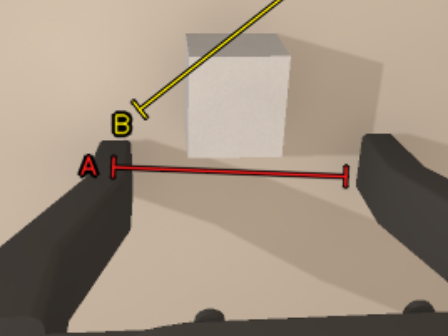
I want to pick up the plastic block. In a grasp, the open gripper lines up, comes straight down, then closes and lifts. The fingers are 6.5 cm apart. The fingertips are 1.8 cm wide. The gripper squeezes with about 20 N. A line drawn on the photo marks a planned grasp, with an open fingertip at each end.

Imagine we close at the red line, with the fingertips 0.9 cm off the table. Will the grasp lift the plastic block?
No.
